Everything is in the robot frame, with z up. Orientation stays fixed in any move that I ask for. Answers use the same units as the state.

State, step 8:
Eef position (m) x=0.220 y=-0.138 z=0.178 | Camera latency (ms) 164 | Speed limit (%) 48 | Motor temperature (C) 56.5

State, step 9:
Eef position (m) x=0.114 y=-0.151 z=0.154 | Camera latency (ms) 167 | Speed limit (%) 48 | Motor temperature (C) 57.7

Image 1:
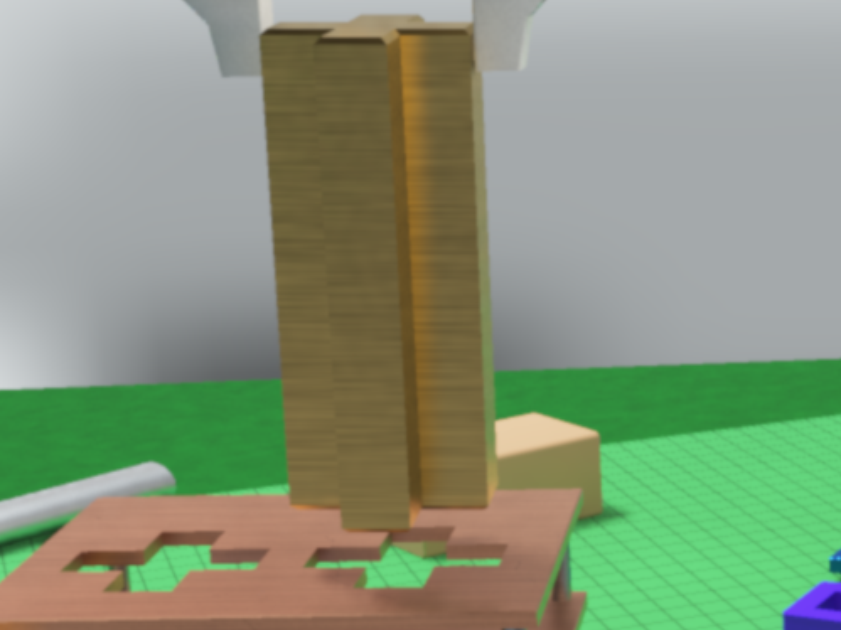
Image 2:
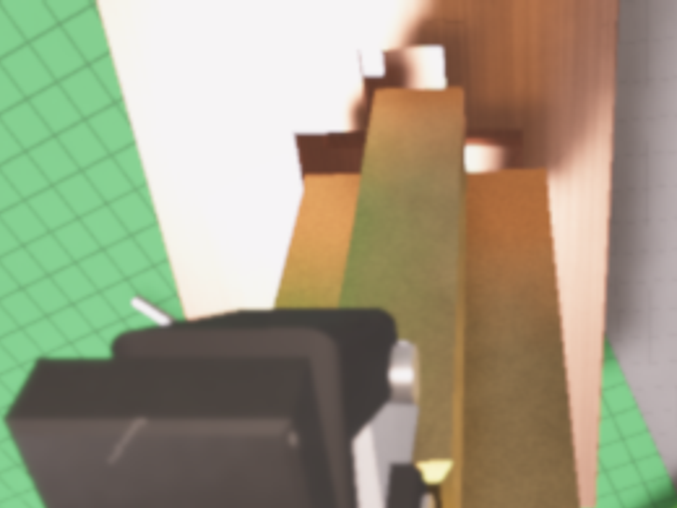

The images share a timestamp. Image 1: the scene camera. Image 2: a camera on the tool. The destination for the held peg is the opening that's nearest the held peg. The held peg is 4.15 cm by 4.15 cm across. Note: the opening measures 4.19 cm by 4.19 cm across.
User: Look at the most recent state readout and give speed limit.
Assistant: 48%

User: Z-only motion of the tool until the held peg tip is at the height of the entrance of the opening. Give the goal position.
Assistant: x=0.114 y=-0.151 z=0.140
